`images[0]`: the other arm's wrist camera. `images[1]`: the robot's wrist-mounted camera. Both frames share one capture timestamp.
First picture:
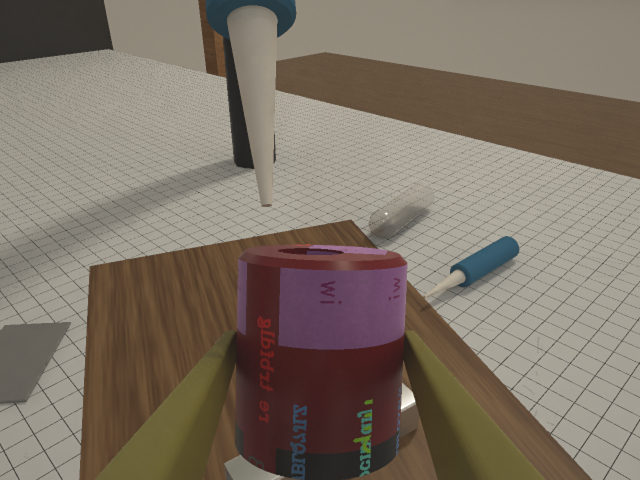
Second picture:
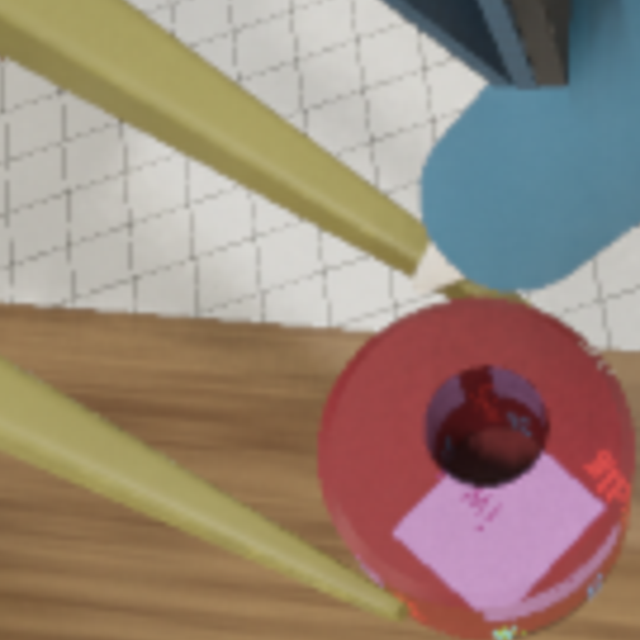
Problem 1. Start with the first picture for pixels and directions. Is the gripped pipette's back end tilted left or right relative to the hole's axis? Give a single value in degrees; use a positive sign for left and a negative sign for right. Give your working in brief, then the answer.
Tip at (266, 205)
30 mm back along its center line: (255, 56)
If it were straight, that would be at (270, 37)
The difference has a component of 17.8 px left
At about 5.4 px/mm, that's 17.8 / 5.4 = 3.3 mm
Its back end leans asin(3.3 / 30) = 6° that way, so its tip points right
Answer: +6
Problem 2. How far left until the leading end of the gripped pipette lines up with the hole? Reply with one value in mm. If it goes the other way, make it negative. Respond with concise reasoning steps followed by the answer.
Tip at (266, 205), hole at (310, 251)
Gap along the axis ≈ 9.5 mm
Pushed straight in, it lands at (265, 257)
Its miss has a component of 44.9 px left
Scale that way ≈ 5.08 px/mm
Offset = 44.9 / 5.08 = 8.8 mm
Answer: -8.8
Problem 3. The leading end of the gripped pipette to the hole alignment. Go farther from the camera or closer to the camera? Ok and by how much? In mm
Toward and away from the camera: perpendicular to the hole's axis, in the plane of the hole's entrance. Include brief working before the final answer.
Tip at (266, 205), hole at (310, 251)
Gap along the axis ≈ 9.5 mm
Pushed straight in, it lands at (265, 257)
Its miss has a component of 6.9 px closer to the camera
Scale that way ≈ 0.54 px/mm
Offset = 6.9 / 0.54 = 12.8 mm
Answer: 12.8 mm farther
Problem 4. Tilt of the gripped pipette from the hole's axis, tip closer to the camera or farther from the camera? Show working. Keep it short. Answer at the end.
If it were straight, the gripped pipette would be seen about 89° from end-on
It's seen about 105° from end-on
Its back end leans 105 - 89 = 16° farther from the camera, so its tip points closer to the camera
Answer: Closer
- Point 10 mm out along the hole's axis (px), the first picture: (312, 203)
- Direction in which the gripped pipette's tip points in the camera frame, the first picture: [0.10, 0.98, -0.19]
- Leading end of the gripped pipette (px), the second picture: (420, 284)
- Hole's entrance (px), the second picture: (486, 426)
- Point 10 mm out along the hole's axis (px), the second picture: (482, 409)
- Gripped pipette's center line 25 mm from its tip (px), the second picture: (476, 232)
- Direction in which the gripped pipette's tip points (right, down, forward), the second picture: [-0.38, 0.18, 0.91]
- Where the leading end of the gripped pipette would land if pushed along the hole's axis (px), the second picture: (426, 305)
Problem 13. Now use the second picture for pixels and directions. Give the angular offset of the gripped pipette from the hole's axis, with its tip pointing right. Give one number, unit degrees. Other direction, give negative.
-17
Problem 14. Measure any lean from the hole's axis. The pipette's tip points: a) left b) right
a
